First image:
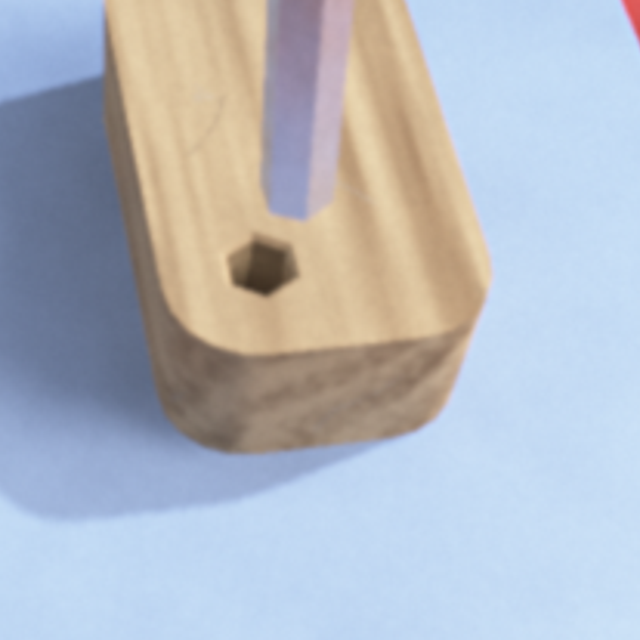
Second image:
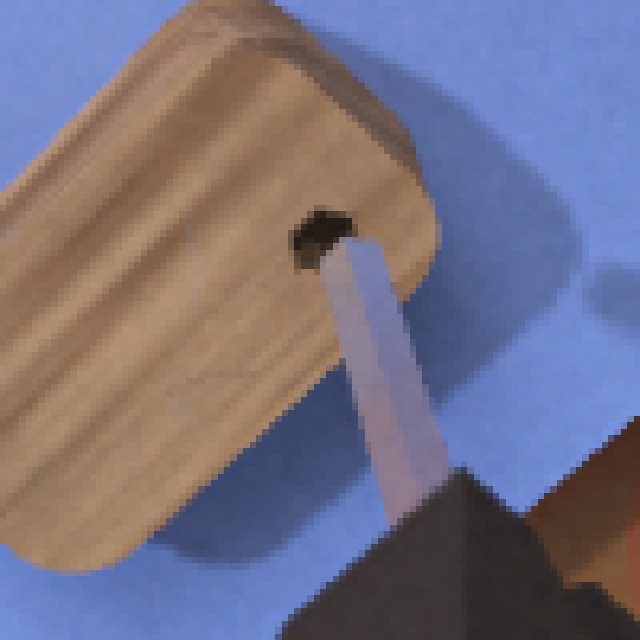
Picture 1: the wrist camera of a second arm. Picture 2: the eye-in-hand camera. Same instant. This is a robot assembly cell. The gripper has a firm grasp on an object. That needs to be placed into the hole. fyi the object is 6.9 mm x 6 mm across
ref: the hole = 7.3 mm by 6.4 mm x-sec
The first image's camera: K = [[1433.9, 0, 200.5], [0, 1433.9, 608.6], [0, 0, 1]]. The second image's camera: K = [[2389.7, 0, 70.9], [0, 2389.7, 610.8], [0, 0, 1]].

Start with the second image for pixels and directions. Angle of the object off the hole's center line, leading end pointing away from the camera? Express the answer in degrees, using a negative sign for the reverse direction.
-3
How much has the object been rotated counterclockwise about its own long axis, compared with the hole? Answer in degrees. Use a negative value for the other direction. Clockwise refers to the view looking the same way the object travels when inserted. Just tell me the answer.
+4
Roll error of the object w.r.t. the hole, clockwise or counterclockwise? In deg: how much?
4 deg counterclockwise
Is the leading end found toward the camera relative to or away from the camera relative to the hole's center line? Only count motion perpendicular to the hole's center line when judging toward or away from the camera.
Toward
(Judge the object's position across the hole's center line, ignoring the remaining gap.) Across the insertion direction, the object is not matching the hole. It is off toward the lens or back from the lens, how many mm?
Toward the lens, 3.1 mm.
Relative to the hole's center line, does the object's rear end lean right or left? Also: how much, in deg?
2 deg right
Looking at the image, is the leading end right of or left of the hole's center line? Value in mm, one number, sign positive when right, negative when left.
+2.0
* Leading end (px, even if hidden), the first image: (296, 196)
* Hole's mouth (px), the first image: (259, 264)
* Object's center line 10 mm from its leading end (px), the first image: (301, 114)
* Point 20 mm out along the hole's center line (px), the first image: (280, 114)
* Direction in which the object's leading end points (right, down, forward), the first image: [0.01, 0.44, 0.90]
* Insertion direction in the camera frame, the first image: [-0.06, 0.44, 0.89]
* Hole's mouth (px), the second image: (327, 245)
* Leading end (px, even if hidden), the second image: (353, 265)
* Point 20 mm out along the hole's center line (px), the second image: (344, 328)
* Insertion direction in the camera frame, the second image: [0.01, -0.52, 0.85]
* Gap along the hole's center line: 13.2 mm
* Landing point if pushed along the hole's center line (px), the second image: (341, 212)
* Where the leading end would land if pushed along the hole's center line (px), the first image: (280, 289)
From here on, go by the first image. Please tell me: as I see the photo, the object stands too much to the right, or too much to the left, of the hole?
Too much to the right
